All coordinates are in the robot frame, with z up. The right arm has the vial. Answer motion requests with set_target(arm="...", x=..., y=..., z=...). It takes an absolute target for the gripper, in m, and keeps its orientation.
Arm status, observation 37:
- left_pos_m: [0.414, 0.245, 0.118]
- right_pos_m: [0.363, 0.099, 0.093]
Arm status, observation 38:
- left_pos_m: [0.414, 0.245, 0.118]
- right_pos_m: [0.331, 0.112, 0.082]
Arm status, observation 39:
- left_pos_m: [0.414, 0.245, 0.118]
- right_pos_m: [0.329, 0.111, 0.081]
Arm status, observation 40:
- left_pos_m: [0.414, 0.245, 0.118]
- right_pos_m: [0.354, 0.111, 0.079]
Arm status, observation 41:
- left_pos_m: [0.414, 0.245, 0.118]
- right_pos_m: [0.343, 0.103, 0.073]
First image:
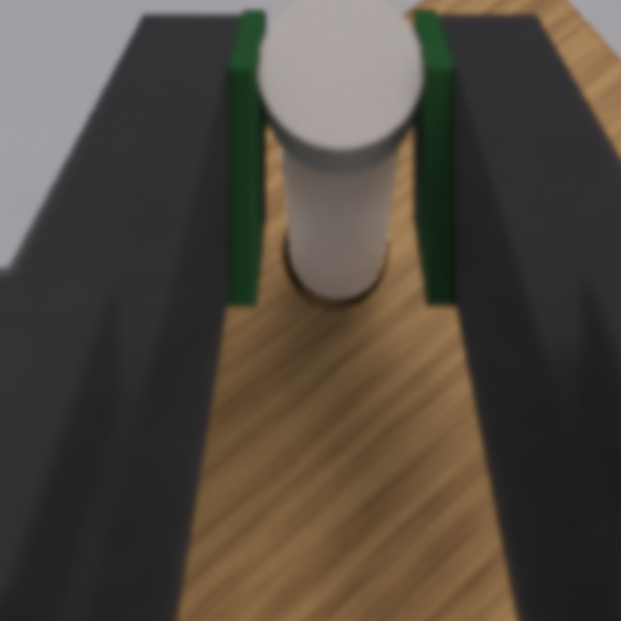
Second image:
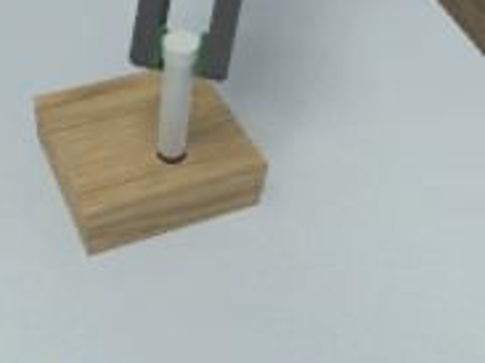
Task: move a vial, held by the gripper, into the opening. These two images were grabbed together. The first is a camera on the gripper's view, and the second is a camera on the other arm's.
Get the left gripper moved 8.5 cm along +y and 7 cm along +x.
set_target(arm="left", x=0.484, y=0.330, z=0.118)
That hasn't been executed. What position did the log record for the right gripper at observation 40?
[0.354, 0.111, 0.079]
